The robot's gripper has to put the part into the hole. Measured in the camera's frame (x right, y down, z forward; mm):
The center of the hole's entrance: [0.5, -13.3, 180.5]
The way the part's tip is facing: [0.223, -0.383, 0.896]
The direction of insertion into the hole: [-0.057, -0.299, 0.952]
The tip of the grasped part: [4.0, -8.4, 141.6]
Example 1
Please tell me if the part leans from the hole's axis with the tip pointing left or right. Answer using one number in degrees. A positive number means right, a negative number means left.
16
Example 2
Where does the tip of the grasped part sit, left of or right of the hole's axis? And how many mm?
right, 1.3 mm
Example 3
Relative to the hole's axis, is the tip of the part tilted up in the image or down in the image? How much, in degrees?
up, 6°
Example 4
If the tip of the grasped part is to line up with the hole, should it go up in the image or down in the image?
down
